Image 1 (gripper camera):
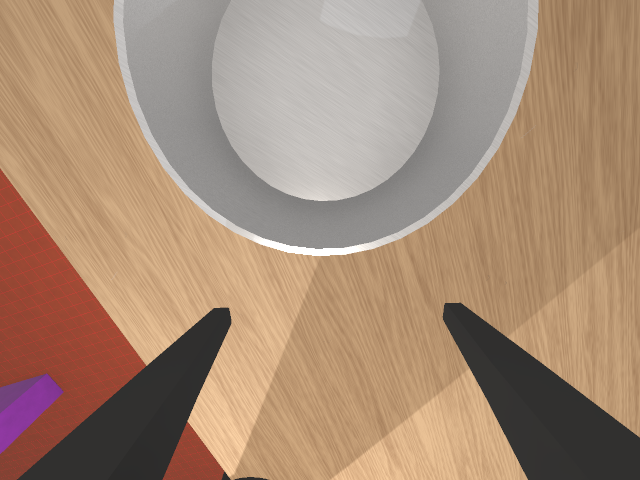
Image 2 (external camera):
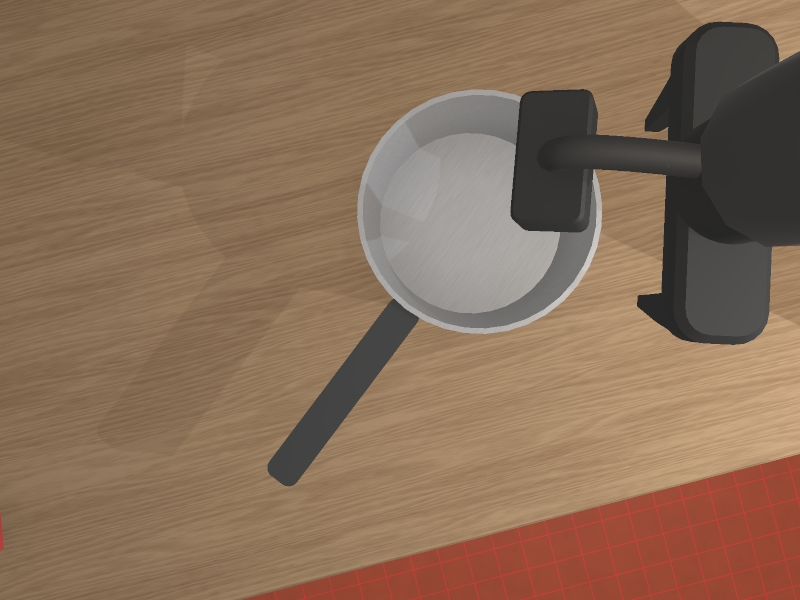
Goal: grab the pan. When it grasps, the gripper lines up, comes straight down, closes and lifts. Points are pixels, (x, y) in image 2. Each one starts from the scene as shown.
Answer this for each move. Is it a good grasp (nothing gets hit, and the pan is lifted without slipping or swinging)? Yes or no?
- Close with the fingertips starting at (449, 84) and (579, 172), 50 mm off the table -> No
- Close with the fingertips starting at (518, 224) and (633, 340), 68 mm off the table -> No
